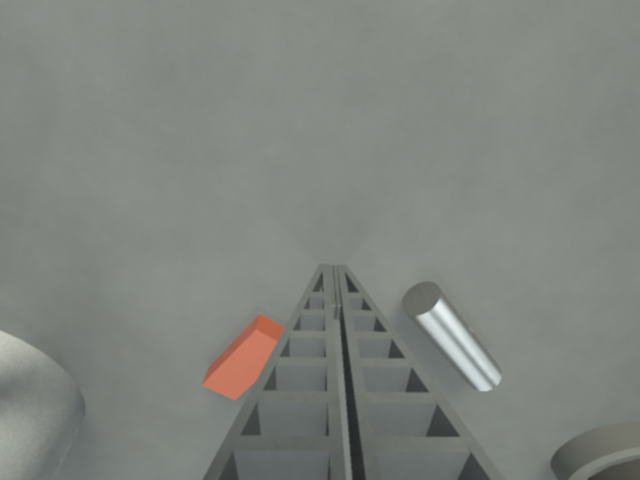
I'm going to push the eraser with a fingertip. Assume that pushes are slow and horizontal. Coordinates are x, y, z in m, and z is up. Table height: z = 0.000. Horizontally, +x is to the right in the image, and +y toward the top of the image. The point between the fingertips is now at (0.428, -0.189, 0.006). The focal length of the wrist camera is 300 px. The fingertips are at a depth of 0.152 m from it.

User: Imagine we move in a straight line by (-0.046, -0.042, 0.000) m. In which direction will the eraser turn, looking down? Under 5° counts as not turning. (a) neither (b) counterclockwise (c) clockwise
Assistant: b

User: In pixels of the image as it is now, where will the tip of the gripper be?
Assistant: (251, 332)

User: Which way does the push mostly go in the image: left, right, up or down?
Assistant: left

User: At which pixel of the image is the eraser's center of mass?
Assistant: (246, 358)

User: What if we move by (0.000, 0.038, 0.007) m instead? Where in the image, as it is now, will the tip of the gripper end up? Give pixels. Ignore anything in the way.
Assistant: (334, 207)

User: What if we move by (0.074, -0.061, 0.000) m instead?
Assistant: (452, 353)
